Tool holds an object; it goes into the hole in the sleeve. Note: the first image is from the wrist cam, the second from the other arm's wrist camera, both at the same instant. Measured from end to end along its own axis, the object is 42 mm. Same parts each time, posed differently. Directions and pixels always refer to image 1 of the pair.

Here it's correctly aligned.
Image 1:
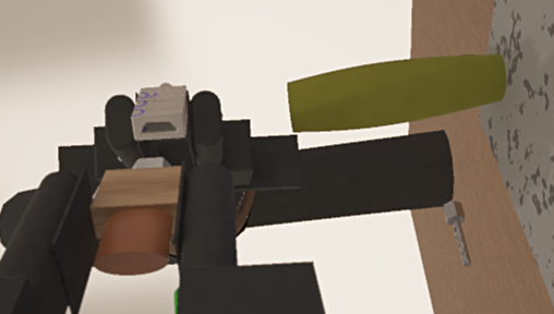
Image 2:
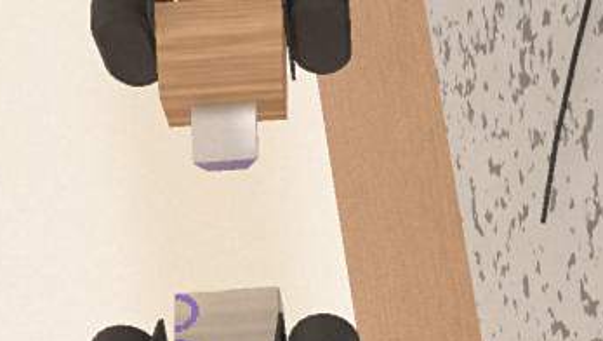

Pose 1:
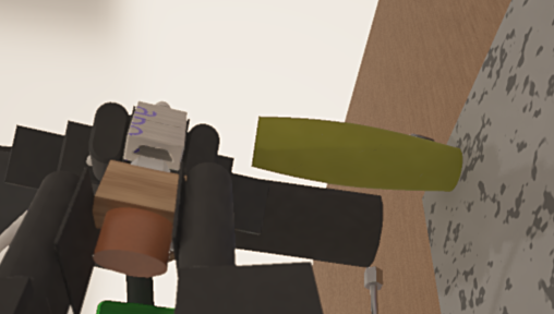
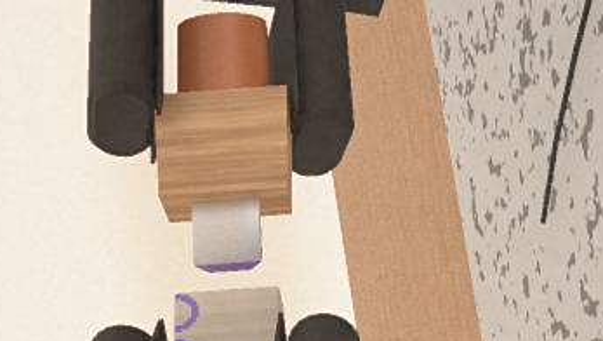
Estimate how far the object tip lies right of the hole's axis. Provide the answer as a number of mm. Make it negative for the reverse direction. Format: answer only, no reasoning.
0.0

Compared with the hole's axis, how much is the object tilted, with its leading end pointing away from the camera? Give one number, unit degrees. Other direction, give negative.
0

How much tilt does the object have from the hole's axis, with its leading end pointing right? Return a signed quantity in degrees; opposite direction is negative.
0

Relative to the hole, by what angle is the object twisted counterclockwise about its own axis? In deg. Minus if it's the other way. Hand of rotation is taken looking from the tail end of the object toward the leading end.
0
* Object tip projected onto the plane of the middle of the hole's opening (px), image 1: (153, 153)
